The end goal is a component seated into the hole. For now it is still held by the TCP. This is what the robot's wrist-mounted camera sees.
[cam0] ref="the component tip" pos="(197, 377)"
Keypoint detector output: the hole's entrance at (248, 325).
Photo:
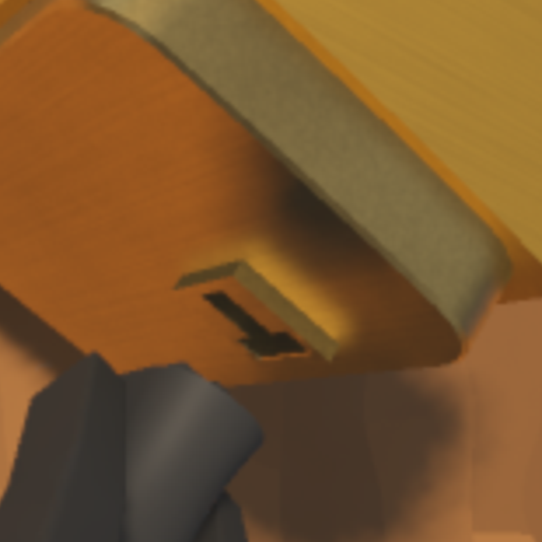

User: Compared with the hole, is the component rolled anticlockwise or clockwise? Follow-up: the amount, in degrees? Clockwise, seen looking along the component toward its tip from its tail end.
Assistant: clockwise, 0.3 deg
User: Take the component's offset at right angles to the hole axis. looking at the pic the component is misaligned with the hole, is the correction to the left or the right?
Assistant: to the right
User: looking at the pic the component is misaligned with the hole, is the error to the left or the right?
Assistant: to the left
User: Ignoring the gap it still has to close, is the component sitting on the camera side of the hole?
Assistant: No
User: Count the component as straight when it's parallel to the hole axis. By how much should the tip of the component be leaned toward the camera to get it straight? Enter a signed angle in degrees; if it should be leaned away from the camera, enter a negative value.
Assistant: 4.4°
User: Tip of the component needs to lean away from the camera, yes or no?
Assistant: No
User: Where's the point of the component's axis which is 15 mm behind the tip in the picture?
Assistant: (135, 477)
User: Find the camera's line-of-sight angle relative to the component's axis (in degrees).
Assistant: 67.8 deg
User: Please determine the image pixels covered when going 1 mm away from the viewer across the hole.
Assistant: 3.0
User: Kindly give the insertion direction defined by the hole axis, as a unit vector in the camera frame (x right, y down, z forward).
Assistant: [0.51, -0.81, 0.28]
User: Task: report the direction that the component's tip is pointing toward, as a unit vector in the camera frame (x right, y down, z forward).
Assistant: [0.48, -0.80, 0.36]
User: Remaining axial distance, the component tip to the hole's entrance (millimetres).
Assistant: 7.5 mm
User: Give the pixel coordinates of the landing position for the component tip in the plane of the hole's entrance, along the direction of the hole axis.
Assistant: (228, 328)
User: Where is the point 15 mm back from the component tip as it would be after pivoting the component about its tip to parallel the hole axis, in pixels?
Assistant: (131, 478)
